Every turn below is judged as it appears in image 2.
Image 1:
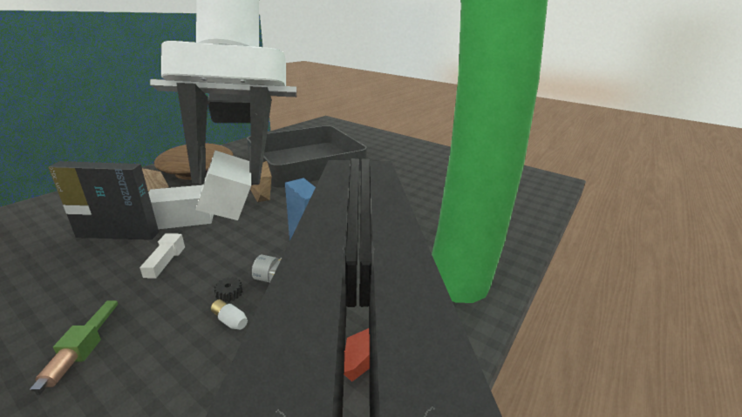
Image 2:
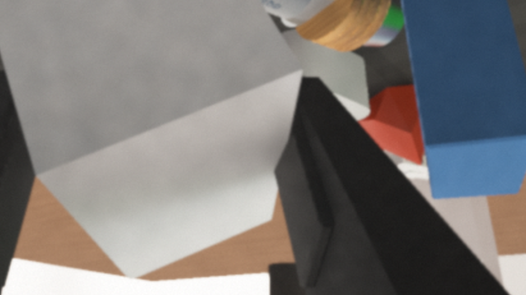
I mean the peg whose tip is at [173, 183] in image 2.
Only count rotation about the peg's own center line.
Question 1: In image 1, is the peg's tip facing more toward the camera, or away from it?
Toward
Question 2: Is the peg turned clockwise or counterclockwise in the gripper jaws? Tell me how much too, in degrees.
Counterclockwise, 21.6 degrees
